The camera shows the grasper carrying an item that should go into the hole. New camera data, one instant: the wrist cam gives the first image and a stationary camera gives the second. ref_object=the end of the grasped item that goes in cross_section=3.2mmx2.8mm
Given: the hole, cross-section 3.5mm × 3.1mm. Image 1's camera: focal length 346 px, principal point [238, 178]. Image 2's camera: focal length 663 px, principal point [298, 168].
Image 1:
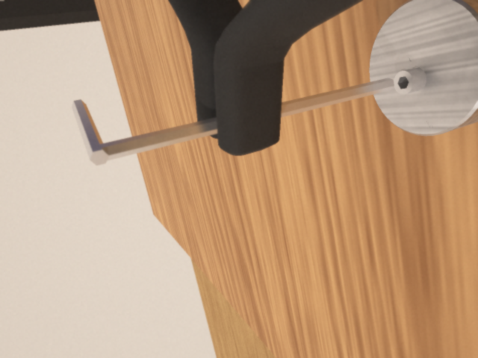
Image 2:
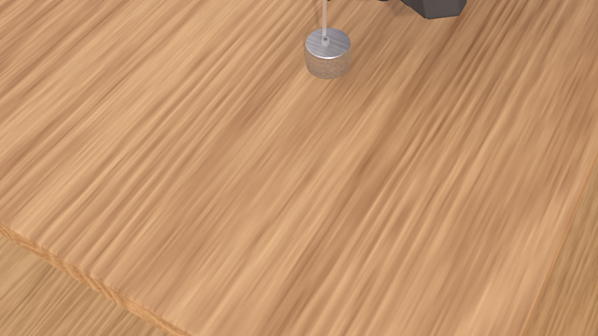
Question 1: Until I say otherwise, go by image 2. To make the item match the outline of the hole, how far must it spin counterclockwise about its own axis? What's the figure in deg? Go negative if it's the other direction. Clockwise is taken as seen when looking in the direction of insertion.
23
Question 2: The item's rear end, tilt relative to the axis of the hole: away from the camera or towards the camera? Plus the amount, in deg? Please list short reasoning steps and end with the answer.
Tip at [324, 34]
30 mm back along its center line: [324, 4]
If it were straight, that would be at [324, 3]
The difference has a component of 0.3 px towards the camera
At about 0.89 px/mm, that's 0.3 / 0.89 = 0.3 mm
Its rear end leans asin(0.3 / 30) = 1° that way, so its tip points away from the camera
Answer: towards, 1°
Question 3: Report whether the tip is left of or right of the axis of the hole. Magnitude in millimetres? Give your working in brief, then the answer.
Tip at [324, 34], hole at [325, 38]
Gap along the axis ≈ 3.1 mm
Pushed straight in, it lands at [324, 38]
Its miss has a component of 1.2 px left
Scale that way ≈ 1.29 px/mm
Offset = 1.2 / 1.29 = 0.9 mm
Answer: left, 0.9 mm
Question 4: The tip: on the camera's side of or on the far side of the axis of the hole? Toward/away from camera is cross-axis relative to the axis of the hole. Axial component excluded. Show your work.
Image 2: tip at [324, 34], hole at [325, 38]
Image 1: tip at [390, 83], hole at [403, 82]
Let g be the gap along the axis, d the offset away from image 2's camera, and s the offset to the right in image 2
s ≈ -0.9 mm
In image 2 it looks 3.0 mm out along the axis: 0.74 g + 0.67 d = 3.0
In image 1 it looks -0.5 mm across the axis (down is positive): -0.9 d - 0.43 s = -0.5
Solving: g = 3.2 mm, d = 1.0 mm
Answer: far side
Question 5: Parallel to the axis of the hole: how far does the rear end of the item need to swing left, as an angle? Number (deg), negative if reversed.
1
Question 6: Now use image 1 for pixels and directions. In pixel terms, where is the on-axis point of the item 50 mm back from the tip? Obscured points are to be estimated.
[213, 126]
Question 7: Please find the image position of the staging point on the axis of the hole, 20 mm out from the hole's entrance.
[342, 97]
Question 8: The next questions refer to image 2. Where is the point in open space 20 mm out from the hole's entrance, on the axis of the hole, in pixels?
[325, 18]
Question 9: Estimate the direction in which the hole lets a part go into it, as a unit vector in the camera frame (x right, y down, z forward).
[0.03, 0.60, 0.80]
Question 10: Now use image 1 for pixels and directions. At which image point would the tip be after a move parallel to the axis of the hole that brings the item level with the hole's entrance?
[398, 81]
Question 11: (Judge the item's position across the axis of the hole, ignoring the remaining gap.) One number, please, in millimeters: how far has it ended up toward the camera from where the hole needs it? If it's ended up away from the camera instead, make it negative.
-1.3 mm
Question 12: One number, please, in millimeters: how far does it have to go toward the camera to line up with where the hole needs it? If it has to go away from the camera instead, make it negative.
+1.3 mm
